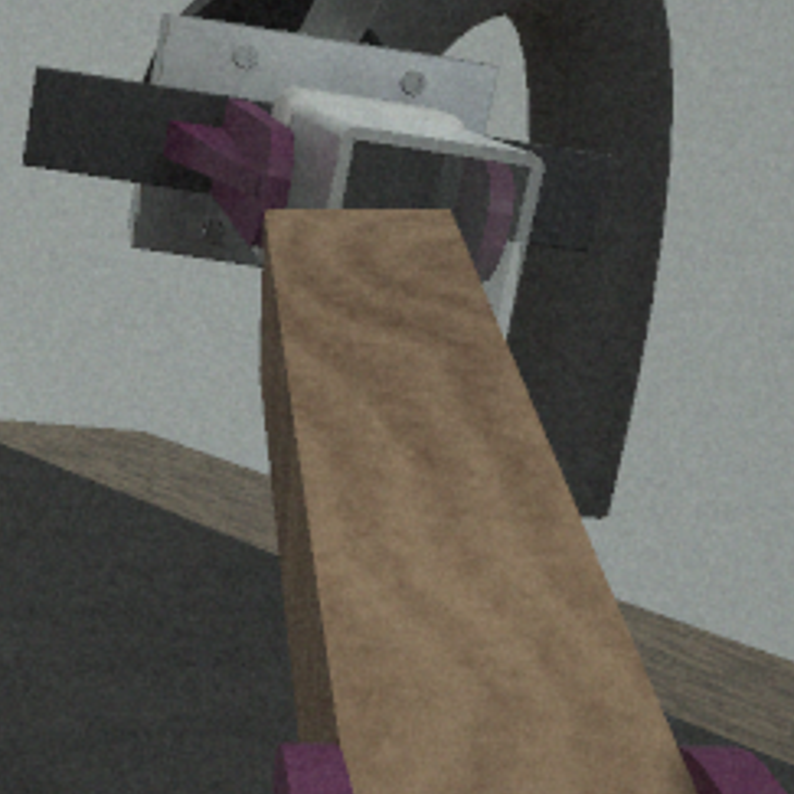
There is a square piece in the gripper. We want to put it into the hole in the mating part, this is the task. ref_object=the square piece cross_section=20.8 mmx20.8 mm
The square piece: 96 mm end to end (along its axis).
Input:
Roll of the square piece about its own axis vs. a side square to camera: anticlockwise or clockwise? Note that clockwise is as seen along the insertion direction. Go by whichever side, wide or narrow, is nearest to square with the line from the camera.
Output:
clockwise
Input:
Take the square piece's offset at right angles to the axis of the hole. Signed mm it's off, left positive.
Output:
14.1 mm
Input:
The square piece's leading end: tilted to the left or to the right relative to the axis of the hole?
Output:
right
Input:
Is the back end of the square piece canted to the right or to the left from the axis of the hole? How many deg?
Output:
2° left
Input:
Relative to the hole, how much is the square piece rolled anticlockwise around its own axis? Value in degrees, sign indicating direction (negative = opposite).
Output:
+10
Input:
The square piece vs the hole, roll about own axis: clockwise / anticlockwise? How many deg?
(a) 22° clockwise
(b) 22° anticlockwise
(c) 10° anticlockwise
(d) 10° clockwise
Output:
c
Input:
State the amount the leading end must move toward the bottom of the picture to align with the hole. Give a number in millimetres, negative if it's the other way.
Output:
-1.4
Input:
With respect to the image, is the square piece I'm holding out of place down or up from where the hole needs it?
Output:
down
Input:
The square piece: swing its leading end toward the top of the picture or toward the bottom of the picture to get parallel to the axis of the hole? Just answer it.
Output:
down
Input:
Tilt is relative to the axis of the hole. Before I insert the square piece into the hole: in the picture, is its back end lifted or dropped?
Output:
Dropped
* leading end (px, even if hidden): [350, 287]
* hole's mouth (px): [424, 240]
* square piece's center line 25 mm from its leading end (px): [376, 394]
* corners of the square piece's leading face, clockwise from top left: [273, 215], [436, 214], [423, 356], [268, 356]
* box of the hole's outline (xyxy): [320, 139, 531, 339]
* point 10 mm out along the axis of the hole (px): [441, 253]
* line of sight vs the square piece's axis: 27°
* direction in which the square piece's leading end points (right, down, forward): [0.06, -0.47, 0.88]
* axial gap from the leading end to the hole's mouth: 26.1 mm
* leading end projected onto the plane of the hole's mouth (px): [317, 250]
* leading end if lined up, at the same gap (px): [472, 275]
